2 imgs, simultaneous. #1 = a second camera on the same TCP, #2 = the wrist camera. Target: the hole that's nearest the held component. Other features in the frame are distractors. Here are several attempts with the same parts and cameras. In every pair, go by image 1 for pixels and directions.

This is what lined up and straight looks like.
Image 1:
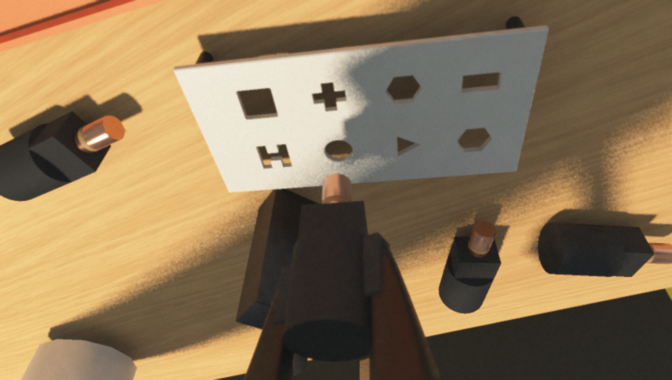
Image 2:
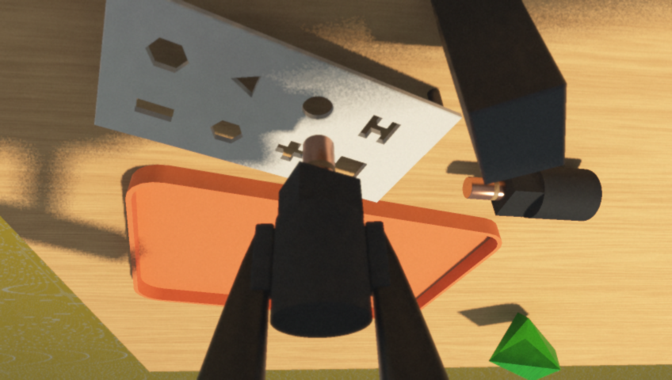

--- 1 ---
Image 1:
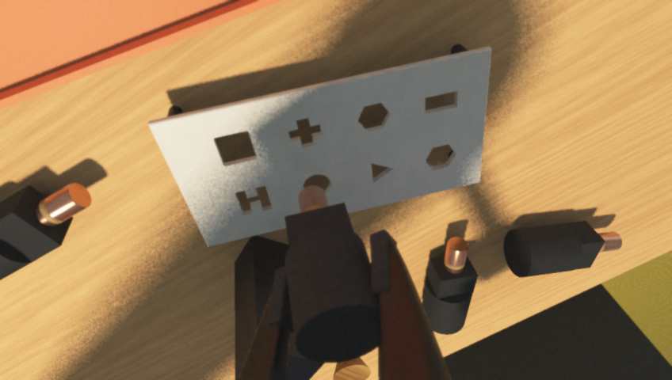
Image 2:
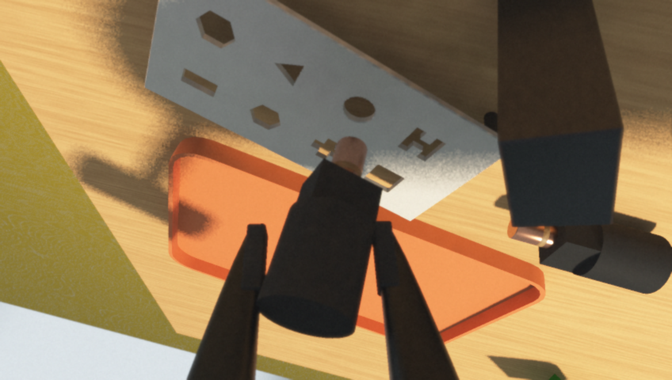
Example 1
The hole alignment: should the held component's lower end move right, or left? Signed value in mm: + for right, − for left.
3
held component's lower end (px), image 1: [311, 196]
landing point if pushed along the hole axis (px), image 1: [307, 178]

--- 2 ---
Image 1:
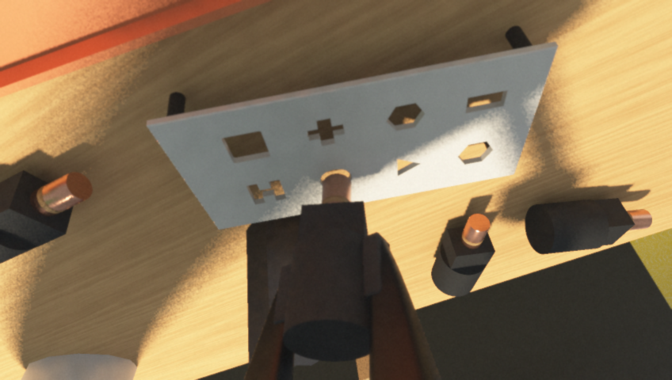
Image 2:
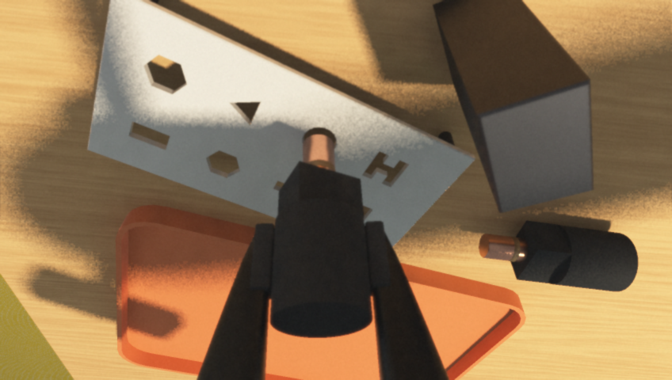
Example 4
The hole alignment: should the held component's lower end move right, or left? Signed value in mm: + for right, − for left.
0
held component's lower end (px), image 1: [337, 183]
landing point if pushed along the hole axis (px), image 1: [336, 179]
